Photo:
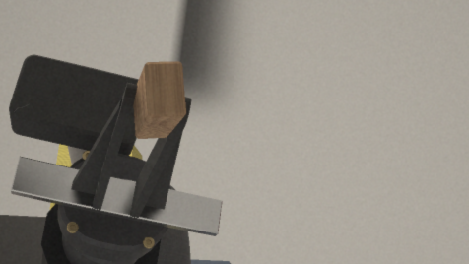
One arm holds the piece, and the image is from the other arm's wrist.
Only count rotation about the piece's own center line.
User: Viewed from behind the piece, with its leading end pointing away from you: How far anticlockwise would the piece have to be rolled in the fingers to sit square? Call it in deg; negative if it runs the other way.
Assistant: 17
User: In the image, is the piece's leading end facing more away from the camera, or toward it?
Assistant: Toward
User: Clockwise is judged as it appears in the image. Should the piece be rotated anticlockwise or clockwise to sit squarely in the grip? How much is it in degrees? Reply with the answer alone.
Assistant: Clockwise, 17°
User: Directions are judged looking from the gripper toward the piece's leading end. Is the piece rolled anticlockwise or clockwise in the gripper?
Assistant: Clockwise
